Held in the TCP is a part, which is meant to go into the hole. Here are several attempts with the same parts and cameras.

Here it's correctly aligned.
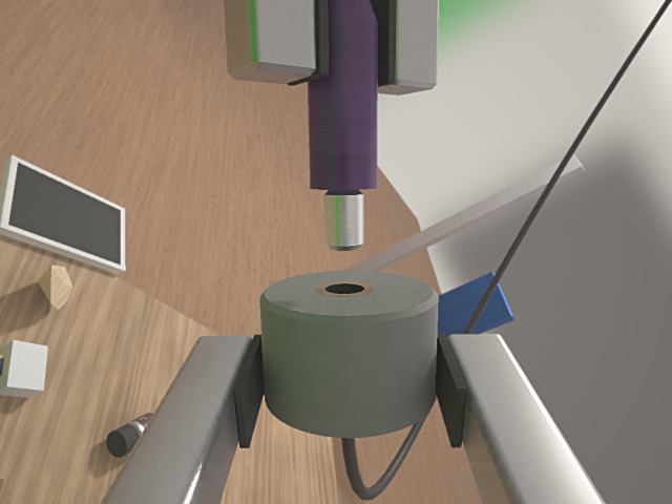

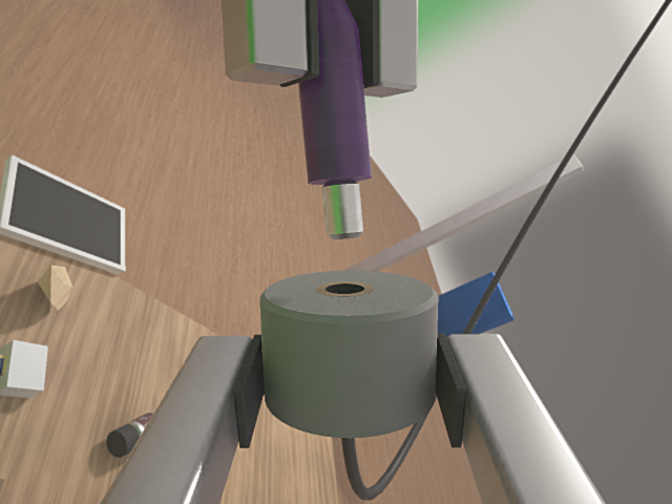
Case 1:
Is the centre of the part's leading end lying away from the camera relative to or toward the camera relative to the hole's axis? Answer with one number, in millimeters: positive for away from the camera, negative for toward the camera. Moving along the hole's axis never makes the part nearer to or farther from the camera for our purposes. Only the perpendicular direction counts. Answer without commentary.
3.9

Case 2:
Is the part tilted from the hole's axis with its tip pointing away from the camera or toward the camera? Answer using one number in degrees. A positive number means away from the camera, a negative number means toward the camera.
-8
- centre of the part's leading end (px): x=345, y=238

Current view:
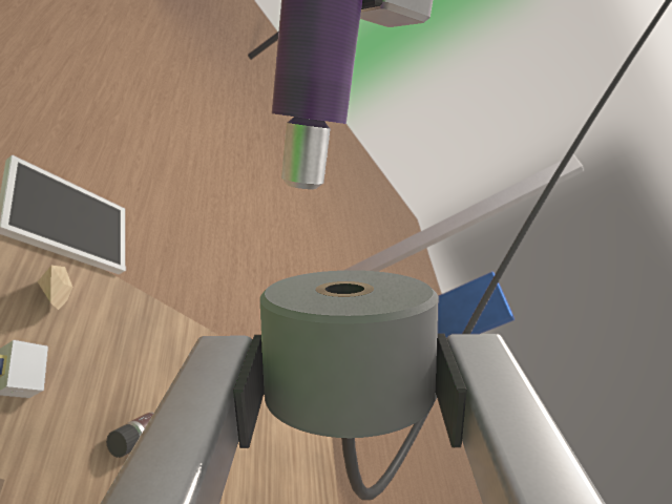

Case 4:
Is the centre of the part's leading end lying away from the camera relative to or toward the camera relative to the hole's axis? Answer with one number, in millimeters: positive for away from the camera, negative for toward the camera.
-6.4

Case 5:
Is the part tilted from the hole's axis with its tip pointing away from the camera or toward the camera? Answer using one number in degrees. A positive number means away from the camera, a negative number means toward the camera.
5
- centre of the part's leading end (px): x=301, y=186

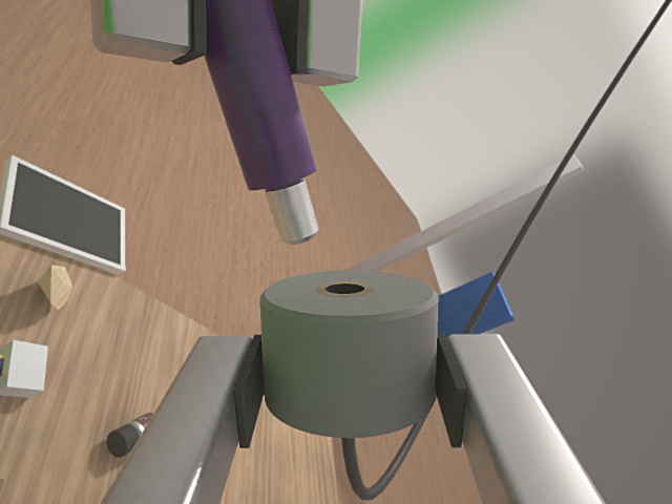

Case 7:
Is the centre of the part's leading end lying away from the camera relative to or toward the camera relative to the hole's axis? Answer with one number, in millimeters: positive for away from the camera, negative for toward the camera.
-3.7

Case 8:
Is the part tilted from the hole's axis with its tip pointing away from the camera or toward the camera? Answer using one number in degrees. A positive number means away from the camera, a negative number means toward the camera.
8
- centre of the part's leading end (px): x=300, y=239

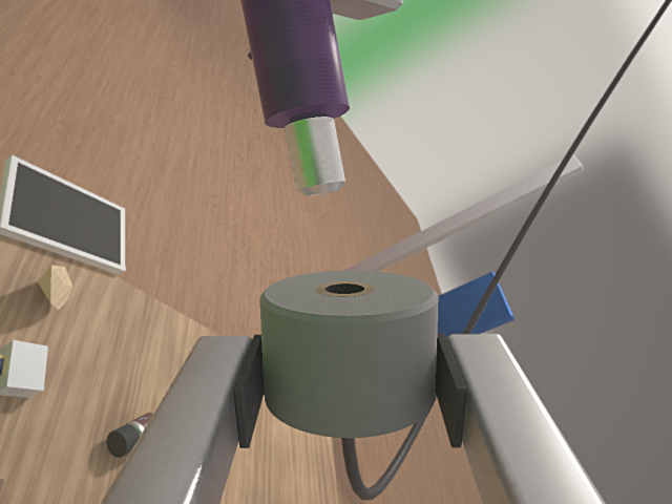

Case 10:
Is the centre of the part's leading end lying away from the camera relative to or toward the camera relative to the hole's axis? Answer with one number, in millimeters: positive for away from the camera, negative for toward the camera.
-21.9

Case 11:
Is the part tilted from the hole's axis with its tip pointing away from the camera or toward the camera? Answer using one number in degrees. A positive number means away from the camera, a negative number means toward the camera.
-7
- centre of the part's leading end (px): x=322, y=193

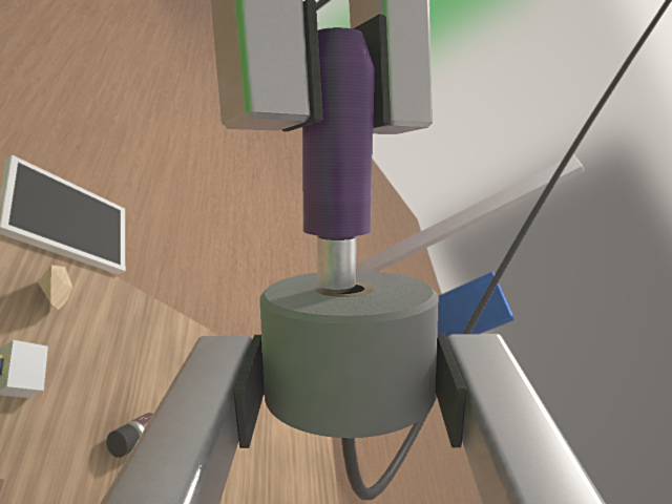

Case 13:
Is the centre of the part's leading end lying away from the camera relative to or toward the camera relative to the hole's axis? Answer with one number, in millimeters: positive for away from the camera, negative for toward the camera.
-1.5

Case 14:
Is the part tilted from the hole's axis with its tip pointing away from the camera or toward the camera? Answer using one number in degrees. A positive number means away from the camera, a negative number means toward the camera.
2
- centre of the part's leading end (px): x=336, y=289

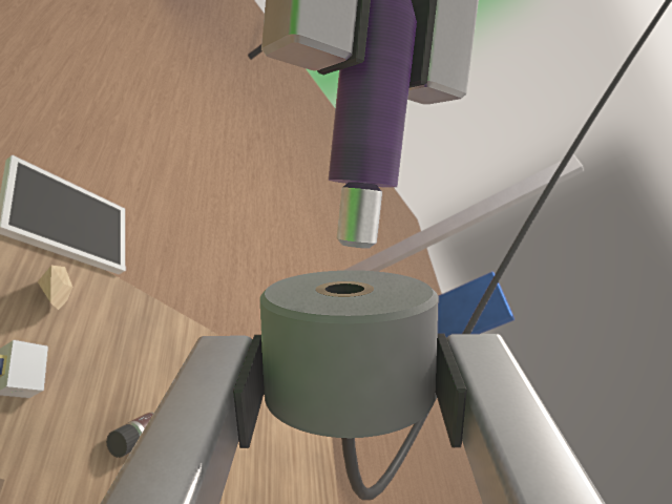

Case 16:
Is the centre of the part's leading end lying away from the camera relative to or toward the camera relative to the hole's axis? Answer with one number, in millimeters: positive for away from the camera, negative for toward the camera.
-4.5

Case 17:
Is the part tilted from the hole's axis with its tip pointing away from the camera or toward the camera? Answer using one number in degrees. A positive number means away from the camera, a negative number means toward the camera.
-5
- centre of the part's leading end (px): x=355, y=246

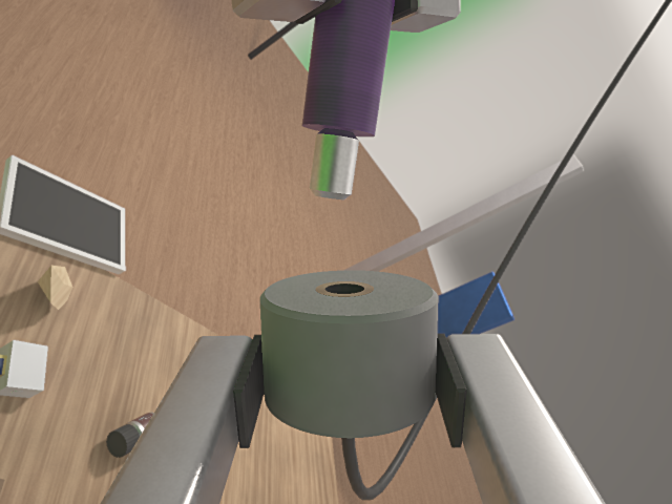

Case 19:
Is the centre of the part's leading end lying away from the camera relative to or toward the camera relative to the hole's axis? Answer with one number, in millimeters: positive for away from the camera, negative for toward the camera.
-7.2

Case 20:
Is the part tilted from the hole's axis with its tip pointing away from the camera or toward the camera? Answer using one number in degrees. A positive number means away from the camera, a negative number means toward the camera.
-2
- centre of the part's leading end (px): x=329, y=197
